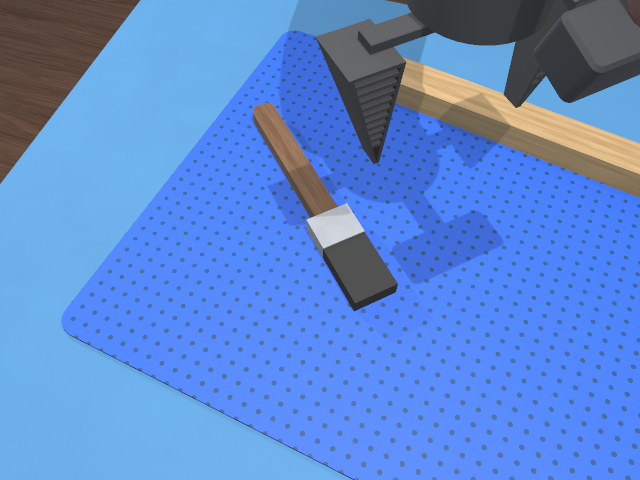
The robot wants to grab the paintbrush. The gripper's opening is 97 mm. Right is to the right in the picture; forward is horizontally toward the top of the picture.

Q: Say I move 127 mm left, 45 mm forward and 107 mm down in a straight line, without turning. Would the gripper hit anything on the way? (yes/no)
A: yes
